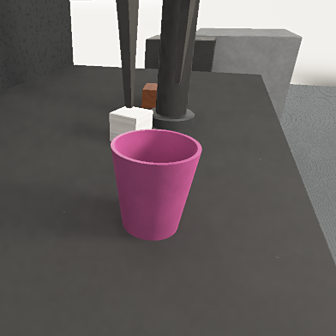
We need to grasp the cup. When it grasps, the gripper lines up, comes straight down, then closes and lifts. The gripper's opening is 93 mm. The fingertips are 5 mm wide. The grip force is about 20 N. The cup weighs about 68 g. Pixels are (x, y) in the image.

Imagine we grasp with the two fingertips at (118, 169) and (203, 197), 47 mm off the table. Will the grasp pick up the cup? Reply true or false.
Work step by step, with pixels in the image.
Way in: clear.
The fingers overlap it by 42 mm from their tips.
Width at the pads: 80 mm
Once gripped, the pads press on it head-on.
Weight: about 68 g
Center of mass: (152, 188), 6 mm horizontally from the middle of where it's gripped
The pads can hold that.
Answer: true
